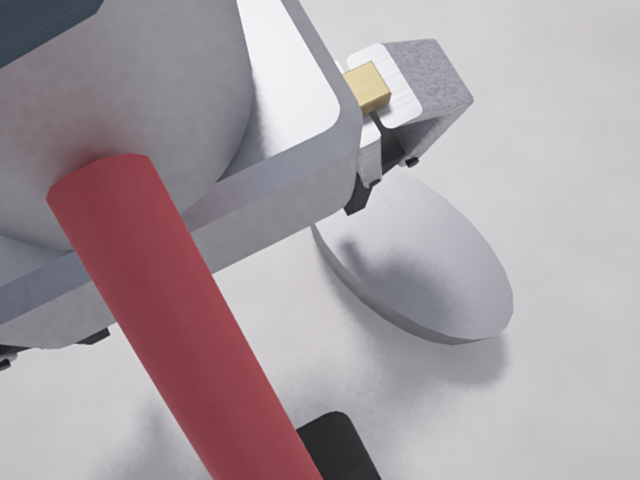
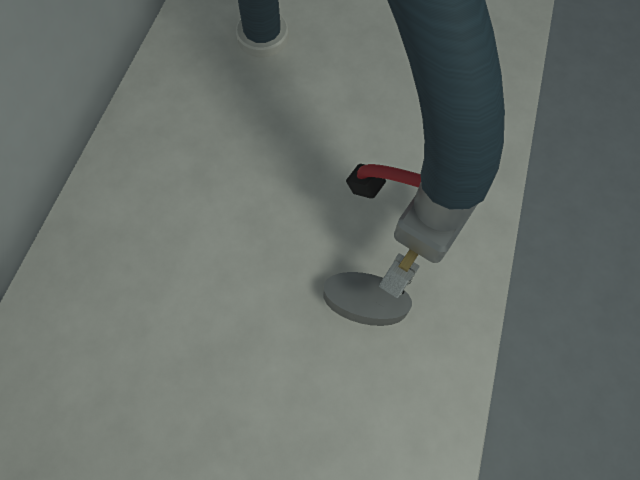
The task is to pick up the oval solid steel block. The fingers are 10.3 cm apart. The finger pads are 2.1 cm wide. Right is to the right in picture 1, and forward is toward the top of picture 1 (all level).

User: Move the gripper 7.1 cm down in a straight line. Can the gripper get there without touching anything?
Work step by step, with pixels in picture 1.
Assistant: Path of the gripper's tip: [221, 251] to [245, 282]
Height above the table: 8.1 cm to 1.0 cm
After 4.0 cm, a finger hits the oval solid steel block at [346, 238].
Answer: No
